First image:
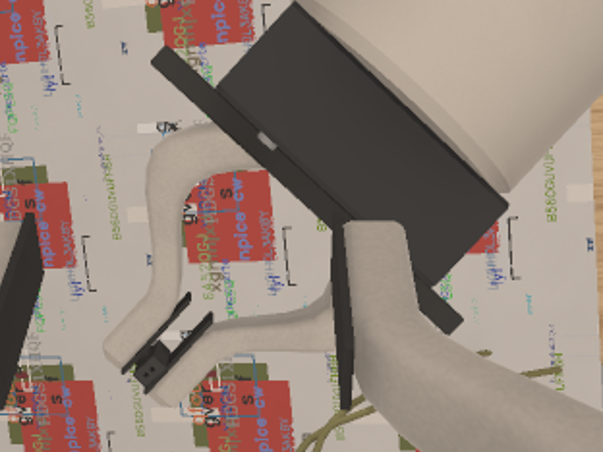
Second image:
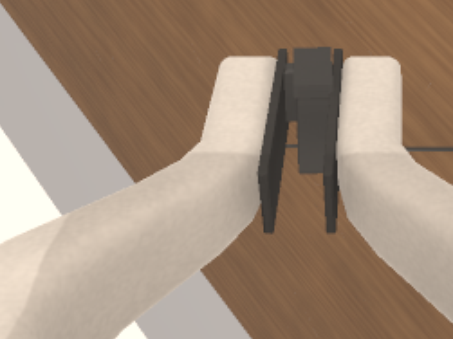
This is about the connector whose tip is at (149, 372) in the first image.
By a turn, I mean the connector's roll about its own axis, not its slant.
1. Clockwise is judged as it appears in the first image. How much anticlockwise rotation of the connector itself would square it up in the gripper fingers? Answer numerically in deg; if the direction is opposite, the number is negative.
5
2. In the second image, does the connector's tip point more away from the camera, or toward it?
Away
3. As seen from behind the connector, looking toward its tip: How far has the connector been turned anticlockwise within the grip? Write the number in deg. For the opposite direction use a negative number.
5
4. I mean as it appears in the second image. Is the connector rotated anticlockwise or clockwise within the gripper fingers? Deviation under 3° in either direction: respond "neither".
Anticlockwise
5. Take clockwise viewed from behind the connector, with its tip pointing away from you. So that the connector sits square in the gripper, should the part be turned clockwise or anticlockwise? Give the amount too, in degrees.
Clockwise, 5°
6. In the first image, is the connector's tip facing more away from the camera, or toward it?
Toward
